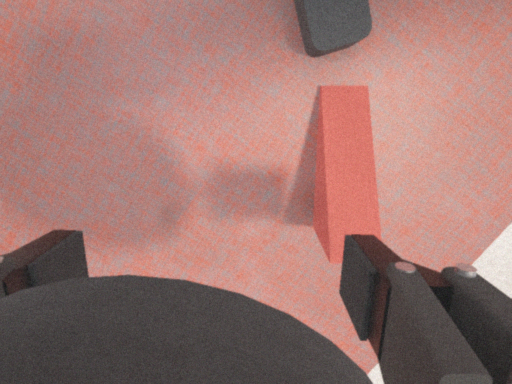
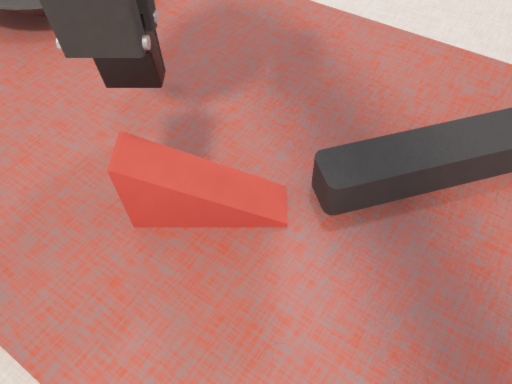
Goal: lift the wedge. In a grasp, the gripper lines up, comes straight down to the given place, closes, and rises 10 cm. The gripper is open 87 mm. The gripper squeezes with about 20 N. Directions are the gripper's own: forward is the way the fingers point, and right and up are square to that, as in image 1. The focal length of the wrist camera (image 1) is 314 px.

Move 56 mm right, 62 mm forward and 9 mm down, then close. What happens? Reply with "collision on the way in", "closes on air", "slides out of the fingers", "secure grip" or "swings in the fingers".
secure grip

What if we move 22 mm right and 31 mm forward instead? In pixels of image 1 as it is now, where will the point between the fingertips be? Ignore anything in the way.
(274, 228)

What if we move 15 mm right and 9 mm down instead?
(256, 285)

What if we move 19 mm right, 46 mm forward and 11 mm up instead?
(266, 194)
